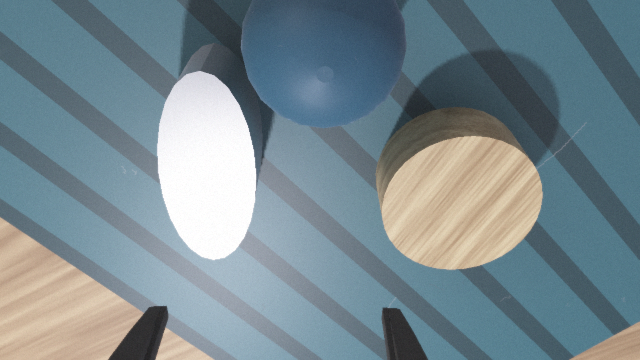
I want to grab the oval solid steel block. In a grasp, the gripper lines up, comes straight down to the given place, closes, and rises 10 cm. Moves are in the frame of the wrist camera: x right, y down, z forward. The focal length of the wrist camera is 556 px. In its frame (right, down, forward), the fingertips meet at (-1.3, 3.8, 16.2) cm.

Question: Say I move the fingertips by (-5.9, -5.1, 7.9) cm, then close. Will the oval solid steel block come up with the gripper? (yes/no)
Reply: no

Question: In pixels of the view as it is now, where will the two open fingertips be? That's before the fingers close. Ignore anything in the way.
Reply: (82, 150) and (225, 152)
